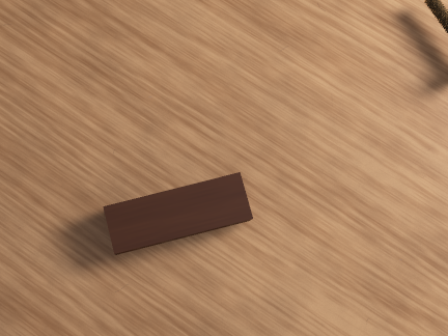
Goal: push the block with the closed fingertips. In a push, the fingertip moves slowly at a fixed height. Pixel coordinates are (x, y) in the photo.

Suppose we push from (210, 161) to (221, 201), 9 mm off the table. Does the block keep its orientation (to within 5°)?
No.
